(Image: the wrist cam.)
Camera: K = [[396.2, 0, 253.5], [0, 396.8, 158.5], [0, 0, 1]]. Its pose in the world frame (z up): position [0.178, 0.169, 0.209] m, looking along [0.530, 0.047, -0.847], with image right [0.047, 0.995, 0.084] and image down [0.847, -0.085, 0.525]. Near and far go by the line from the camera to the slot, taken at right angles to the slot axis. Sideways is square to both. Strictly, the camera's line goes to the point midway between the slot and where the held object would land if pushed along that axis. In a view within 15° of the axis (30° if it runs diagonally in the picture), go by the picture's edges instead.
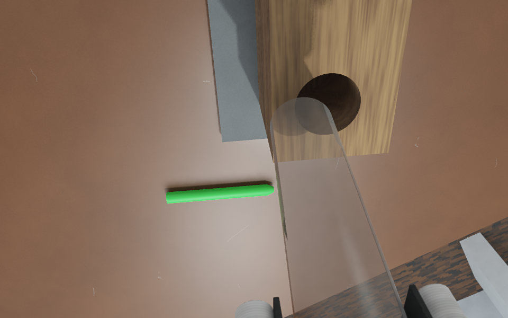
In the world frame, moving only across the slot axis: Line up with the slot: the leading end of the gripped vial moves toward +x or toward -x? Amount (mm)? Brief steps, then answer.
Move to the right ≈ 12.2 mm, along [-0.43, 0.90, 0.00]
Move further from the camera ≈ 1.9 mm, along [0.90, 0.43, 0.00]
x: 12.2 × -0.43 + 1.9 × 0.9 = -3.5 mm
Answer: -x, 3.5 mm

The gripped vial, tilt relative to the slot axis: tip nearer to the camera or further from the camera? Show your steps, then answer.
If it were straight, the gripped vial would be seen about 29° from end-on
It's seen about 33° from end-on
Its tail end leans 33 - 29 = 4° further from the camera, so its tip points nearer to the camera
Answer: nearer

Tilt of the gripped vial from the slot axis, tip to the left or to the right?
right

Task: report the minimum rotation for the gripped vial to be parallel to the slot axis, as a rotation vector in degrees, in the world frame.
[-3, -5, 0]
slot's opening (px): (327, 105)
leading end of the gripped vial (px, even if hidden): (300, 123)
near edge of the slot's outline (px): (314, 77)
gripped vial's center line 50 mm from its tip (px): (323, 219)
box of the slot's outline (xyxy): [295, 73, 360, 134]
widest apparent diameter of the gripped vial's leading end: 56 px
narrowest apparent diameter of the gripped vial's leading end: 47 px
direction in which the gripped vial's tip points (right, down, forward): [-0.03, -0.60, 0.80]
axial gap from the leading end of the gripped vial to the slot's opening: 6.8 mm
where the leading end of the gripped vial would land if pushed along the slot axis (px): (297, 116)
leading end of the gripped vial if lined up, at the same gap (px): (332, 112)
